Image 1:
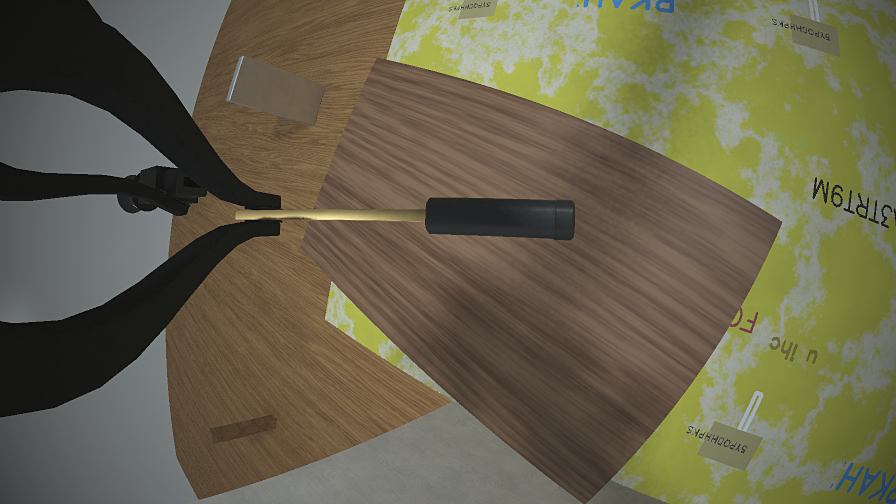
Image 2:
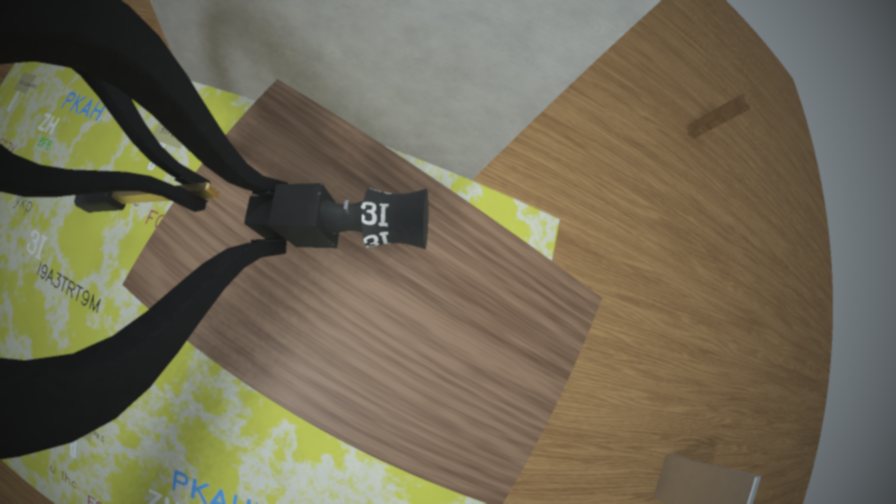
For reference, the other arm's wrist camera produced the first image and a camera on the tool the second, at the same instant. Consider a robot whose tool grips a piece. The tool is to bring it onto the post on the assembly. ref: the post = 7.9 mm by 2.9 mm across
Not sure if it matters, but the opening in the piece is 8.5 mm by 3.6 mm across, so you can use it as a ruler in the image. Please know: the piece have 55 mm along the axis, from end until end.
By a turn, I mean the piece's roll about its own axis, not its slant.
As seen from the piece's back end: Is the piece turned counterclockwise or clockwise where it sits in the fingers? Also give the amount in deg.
20° clockwise

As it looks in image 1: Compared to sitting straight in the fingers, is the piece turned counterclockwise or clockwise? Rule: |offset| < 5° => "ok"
Counterclockwise

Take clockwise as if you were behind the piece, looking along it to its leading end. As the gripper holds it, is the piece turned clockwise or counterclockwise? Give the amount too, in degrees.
20° clockwise
